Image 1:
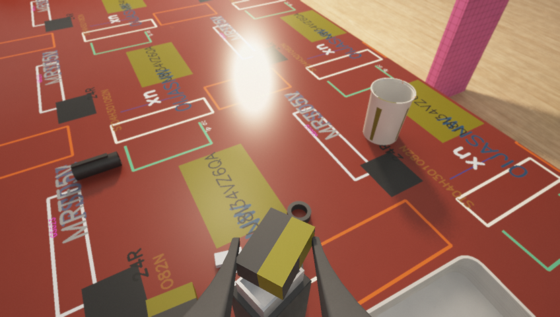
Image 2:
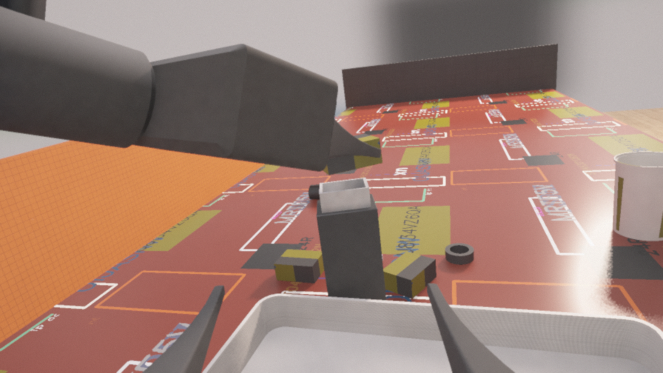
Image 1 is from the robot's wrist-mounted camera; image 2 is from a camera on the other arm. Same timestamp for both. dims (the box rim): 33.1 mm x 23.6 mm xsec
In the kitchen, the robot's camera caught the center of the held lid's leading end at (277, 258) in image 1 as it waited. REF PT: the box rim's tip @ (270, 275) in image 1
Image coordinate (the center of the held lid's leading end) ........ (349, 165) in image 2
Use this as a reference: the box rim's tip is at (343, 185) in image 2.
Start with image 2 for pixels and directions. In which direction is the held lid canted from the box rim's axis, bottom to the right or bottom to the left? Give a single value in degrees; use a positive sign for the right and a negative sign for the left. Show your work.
Bottom at (349, 165)
10 mm back along its center line: (347, 151)
If it were straight, that would be at (347, 151)
The difference has a component of 0.5 px to the left
At about 1.49 px/mm, that's 0.5 / 1.49 = 0.3 mm
Its tail end leans asin(0.3 / 10) = 2° that way, so its bottom points to the right
Final answer: 2

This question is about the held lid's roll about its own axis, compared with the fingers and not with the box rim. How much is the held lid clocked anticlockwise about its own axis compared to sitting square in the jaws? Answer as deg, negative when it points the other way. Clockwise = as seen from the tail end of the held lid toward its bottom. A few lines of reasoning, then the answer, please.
Across its bottom, its midline runs from (323, 171) to (374, 159)
Square in the fingers, that would run from (330, 173) to (366, 158)
So it's rolled about 30° clockwise
Final answer: -30

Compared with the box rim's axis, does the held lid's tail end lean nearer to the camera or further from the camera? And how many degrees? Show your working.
If it were straight, the held lid would be seen about 75° from end-on
It's seen about 76° from end-on
Its tail end leans 76 - 75 = 1° further from the camera, so its bottom points nearer to the camera
Final answer: further, 1 deg

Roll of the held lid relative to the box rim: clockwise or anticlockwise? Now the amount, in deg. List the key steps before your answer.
Across its bottom, its midline runs from (323, 171) to (374, 159)
Matched to the box rim, that would run from (322, 169) to (376, 161)
So it's rolled about 16° anticlockwise
Final answer: anticlockwise, 16 deg

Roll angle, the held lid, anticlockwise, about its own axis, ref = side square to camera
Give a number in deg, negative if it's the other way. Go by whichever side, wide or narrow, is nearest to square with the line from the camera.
17
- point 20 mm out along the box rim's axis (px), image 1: (269, 259)
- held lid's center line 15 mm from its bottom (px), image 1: (276, 245)
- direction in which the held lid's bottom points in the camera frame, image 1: [0.03, 0.69, 0.72]
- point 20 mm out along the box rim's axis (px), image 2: (339, 157)
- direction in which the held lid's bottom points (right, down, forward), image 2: [0.16, 0.95, 0.28]
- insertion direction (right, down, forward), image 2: [0.12, 0.95, 0.30]
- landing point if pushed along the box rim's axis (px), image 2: (351, 184)
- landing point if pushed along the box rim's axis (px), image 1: (277, 269)

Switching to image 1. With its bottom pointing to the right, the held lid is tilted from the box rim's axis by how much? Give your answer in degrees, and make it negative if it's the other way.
2

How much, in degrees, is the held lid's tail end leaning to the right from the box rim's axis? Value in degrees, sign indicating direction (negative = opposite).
-2
